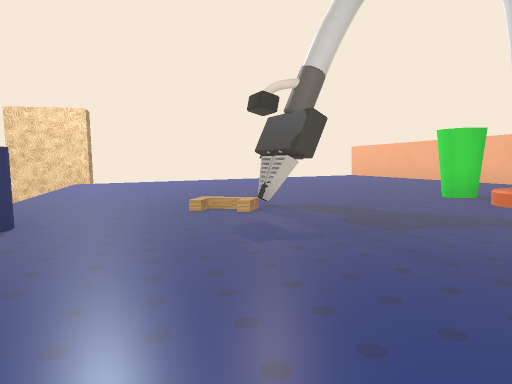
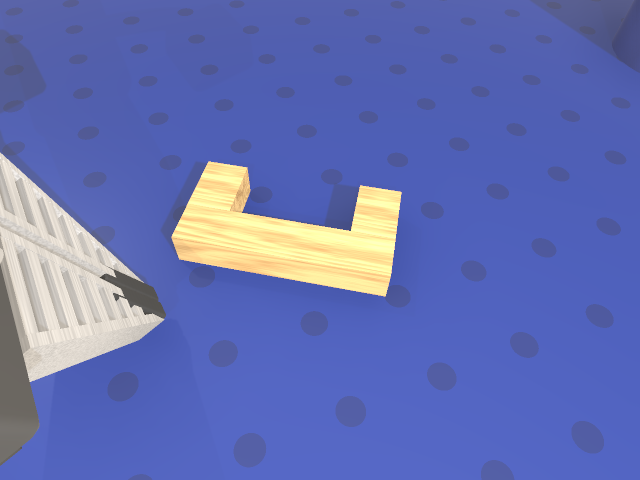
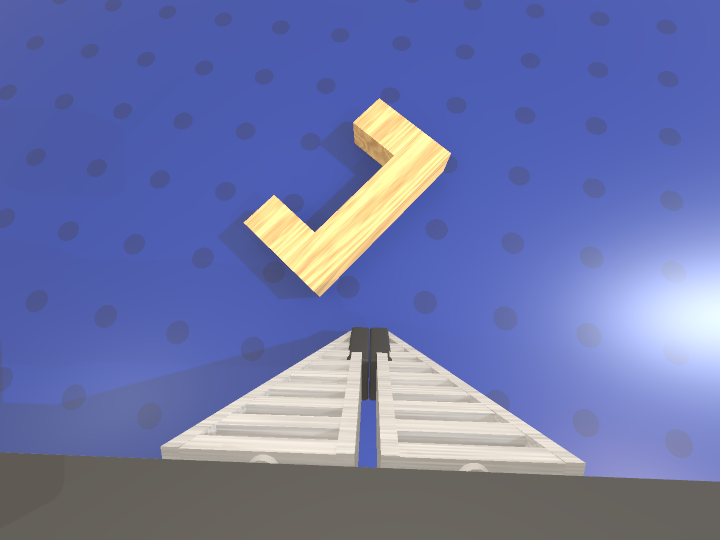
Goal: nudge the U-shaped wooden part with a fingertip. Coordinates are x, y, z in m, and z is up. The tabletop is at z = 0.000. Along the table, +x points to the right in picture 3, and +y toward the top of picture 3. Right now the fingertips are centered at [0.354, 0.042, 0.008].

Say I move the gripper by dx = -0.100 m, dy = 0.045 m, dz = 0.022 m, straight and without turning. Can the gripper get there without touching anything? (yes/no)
yes

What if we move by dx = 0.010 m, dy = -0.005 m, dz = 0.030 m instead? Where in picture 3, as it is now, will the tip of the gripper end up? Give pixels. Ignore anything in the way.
[402, 361]
